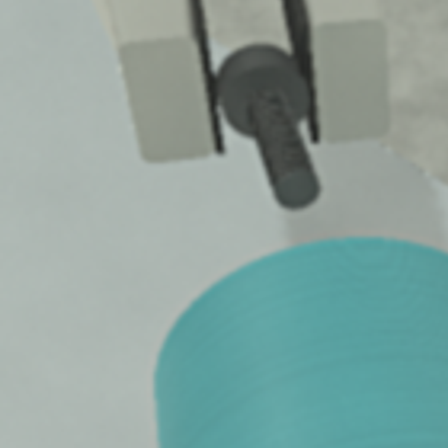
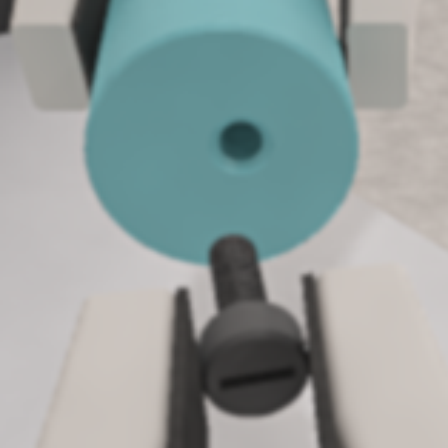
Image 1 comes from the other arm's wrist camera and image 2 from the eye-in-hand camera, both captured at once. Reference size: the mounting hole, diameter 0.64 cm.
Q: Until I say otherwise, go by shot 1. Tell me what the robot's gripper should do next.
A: Tilt the gripped bolt's tail end 5° right, pivoting on its tip. Shift the gripped bolt 1.7 mm left. Then slide it straight in.

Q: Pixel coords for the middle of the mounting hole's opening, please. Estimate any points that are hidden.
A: (316, 368)

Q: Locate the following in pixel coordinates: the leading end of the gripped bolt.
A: (297, 192)

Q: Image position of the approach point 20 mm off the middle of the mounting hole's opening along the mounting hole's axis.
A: (293, 245)

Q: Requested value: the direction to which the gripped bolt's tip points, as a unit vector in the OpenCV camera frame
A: [0.33, 0.70, -0.63]

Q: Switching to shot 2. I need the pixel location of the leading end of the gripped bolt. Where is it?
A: (232, 253)

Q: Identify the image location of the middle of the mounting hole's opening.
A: (241, 145)

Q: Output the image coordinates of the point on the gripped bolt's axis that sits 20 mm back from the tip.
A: (252, 352)

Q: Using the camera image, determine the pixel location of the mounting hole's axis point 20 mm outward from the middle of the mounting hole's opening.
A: (244, 218)

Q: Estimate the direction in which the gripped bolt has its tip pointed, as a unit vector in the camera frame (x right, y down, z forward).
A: [-0.20, -0.46, 0.86]

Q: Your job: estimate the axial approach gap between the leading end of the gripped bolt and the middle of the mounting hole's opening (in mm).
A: 28.9 mm

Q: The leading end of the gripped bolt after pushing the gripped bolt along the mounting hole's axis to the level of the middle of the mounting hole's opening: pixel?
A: (228, 143)

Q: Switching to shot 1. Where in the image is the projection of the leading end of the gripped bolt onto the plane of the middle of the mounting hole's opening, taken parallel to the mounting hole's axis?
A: (332, 362)
